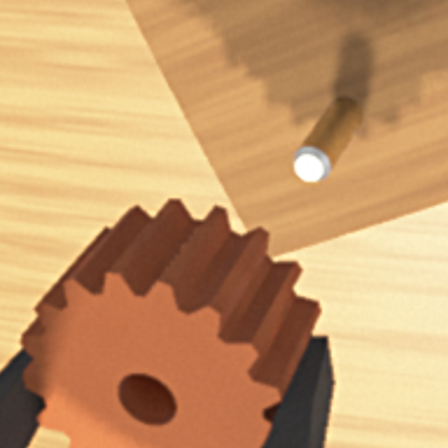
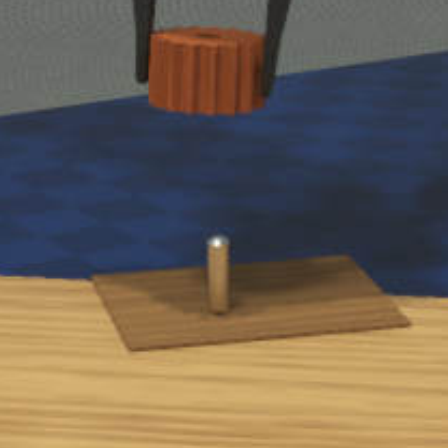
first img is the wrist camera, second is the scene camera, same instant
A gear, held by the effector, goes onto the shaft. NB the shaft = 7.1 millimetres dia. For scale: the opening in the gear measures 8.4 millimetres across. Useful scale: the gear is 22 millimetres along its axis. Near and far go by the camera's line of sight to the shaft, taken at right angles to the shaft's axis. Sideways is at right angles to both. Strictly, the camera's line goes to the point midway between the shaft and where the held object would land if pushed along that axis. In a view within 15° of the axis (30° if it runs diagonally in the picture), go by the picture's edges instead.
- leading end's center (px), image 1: (200, 314)
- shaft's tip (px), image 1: (309, 168)
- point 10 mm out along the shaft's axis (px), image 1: (291, 194)
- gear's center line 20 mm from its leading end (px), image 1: (151, 392)
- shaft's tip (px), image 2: (218, 238)
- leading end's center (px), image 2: (206, 103)
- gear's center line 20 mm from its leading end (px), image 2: (208, 41)
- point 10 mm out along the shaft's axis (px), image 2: (217, 208)
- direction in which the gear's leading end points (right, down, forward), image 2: [-0.05, 0.98, 0.20]
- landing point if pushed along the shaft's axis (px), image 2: (208, 239)
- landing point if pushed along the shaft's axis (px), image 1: (294, 175)
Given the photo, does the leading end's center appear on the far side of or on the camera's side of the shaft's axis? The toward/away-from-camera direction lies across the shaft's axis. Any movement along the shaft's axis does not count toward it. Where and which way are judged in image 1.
far side
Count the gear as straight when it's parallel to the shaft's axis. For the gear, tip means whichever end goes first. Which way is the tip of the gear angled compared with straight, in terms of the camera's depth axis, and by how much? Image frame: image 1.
Away from the camera, 3°
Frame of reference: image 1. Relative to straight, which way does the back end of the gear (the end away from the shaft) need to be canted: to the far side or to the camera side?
Far side
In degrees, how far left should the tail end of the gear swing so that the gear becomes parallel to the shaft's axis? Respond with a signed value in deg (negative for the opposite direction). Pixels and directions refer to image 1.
1
